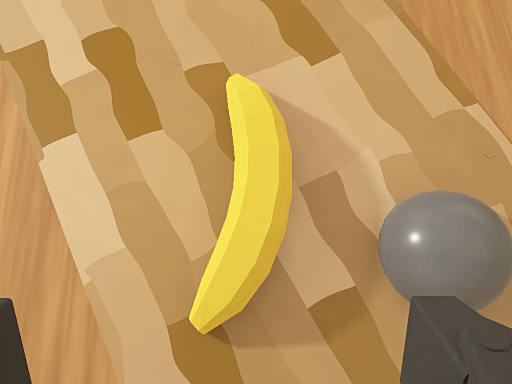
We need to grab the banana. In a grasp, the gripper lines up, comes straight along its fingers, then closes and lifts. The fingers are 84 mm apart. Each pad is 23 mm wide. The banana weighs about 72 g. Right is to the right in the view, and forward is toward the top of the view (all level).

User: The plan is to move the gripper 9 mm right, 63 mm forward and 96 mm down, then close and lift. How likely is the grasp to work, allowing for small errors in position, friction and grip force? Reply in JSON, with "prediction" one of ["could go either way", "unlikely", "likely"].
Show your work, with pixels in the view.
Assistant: Open fingertips: (176, 196) and (336, 195)
Their height above the table: 19 mm
Way in: clear.
The fingers overlap it by 19 mm from their tips.
Width at the pads: 32 mm
Once gripped, the pads press on it about 10° from head-on.
Weight: about 72 g
Center of mass: (251, 189)
The pads can hold that.
Answer: {"prediction": "likely"}

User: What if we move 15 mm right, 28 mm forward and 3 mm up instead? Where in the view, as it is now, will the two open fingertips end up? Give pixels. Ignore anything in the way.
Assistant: (100, 215) and (457, 213)

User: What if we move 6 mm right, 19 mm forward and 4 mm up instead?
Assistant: (56, 255) and (429, 253)

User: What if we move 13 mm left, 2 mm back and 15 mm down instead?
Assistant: (5, 346) and (331, 344)

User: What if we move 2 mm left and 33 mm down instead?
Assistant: (84, 333) and (357, 332)

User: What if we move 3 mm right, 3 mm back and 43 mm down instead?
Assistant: (109, 340) and (364, 338)

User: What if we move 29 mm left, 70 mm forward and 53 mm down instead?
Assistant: (64, 150) and (265, 149)
